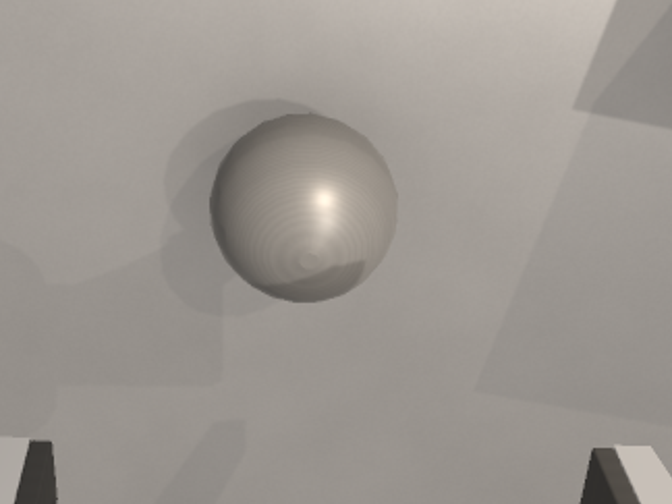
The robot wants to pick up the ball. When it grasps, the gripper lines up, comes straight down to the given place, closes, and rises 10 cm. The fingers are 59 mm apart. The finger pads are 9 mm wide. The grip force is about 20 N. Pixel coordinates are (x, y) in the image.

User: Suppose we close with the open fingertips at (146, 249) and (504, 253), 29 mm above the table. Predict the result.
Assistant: It slips out of the fingers as they lift.
